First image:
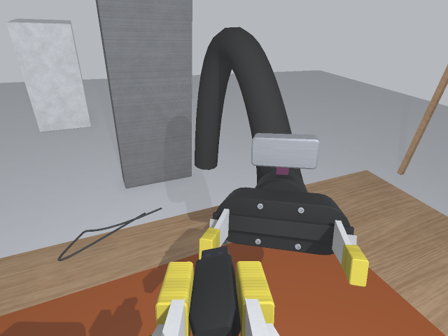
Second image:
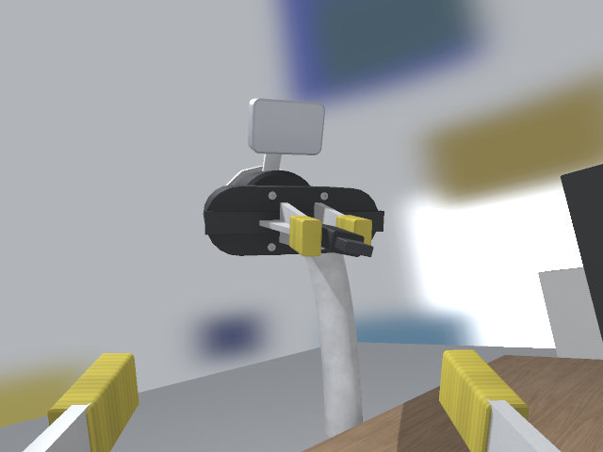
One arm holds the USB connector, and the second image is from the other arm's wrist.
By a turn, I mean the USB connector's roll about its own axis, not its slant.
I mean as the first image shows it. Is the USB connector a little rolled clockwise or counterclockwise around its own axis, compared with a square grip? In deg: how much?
counterclockwise, 12°

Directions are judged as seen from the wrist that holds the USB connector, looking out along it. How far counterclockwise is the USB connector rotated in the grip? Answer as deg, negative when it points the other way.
12

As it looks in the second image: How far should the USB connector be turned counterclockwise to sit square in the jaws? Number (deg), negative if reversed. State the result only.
12

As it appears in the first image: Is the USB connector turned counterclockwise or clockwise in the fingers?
counterclockwise
